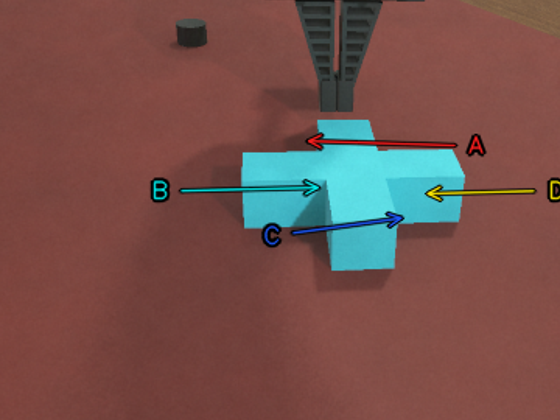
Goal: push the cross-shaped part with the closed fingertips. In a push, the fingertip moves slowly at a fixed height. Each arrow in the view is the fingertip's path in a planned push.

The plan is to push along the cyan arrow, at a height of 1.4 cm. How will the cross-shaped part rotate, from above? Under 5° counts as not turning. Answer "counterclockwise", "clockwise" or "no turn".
no turn
